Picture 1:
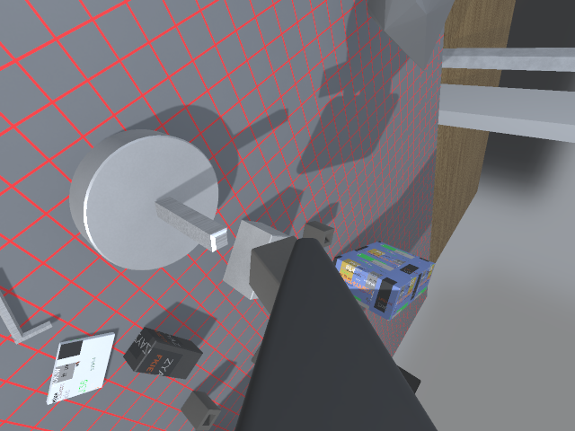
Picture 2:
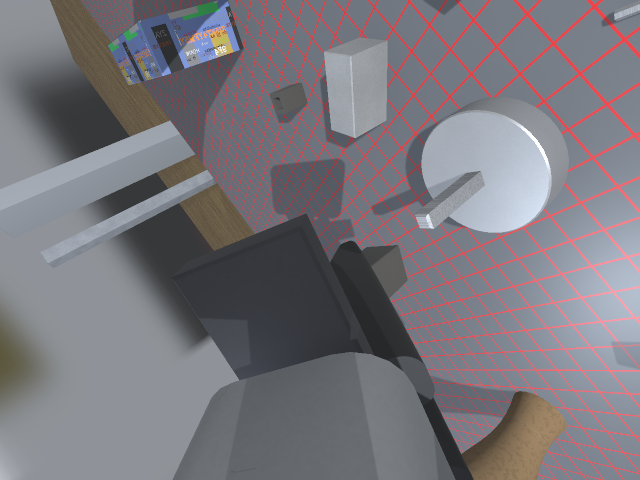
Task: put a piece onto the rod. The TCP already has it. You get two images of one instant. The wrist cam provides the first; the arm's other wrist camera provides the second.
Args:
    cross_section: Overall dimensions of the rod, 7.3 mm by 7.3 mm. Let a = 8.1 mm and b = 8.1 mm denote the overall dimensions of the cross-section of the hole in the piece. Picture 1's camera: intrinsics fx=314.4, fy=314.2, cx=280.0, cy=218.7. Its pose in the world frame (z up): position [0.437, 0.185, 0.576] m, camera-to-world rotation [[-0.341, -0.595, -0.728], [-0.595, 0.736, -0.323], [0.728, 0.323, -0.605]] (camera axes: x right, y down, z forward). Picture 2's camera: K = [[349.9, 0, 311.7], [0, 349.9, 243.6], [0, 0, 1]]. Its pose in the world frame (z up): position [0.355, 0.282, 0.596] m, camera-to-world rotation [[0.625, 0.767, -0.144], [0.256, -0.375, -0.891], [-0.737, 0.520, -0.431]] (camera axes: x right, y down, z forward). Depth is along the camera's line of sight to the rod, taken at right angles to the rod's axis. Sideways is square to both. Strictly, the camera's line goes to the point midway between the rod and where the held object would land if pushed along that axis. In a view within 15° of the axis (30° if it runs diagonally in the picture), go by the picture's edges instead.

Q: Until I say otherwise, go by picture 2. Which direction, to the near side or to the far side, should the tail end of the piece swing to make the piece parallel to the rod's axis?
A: Far side
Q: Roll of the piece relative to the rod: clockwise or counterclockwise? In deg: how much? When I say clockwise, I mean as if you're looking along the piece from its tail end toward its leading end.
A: 0 degrees
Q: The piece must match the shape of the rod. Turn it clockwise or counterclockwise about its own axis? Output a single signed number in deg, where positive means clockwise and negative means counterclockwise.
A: 0
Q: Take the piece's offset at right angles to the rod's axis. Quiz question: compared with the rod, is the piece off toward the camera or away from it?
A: Away from it
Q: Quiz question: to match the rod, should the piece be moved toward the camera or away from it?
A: Toward it
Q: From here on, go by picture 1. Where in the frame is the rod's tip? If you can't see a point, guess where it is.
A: (221, 240)
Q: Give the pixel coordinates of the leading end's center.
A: (271, 259)
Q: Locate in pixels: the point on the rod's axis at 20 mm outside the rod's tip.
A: (259, 263)
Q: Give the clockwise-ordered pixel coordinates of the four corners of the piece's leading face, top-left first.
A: (250, 248), (294, 234), (288, 269), (248, 284)
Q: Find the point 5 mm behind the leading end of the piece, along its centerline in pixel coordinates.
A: (279, 270)
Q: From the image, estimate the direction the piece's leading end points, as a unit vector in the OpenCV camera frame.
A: [-0.53, -0.53, 0.66]
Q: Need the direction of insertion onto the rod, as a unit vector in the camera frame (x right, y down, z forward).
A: [-0.73, -0.32, 0.60]
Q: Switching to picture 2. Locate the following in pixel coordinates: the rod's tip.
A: (422, 222)
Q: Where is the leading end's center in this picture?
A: (386, 263)
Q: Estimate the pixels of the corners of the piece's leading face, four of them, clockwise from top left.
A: (366, 246), (398, 244), (408, 280), (375, 280)
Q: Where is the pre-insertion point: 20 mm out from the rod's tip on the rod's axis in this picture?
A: (392, 247)
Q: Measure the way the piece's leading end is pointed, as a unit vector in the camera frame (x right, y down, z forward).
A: [0.64, -0.37, 0.67]
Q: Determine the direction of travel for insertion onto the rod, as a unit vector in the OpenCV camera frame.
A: [0.74, -0.52, 0.43]
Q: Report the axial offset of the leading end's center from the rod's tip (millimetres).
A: 25.5 mm
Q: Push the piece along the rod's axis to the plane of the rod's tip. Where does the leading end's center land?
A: (425, 230)
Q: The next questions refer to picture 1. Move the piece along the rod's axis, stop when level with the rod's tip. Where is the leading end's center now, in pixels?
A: (220, 231)
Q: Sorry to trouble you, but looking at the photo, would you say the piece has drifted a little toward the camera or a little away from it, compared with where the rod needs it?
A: toward
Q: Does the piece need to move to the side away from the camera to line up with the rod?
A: Yes
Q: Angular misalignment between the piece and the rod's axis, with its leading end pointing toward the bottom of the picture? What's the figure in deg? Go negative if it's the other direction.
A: -17
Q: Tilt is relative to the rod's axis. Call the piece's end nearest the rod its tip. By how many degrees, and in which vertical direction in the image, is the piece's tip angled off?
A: 17° up
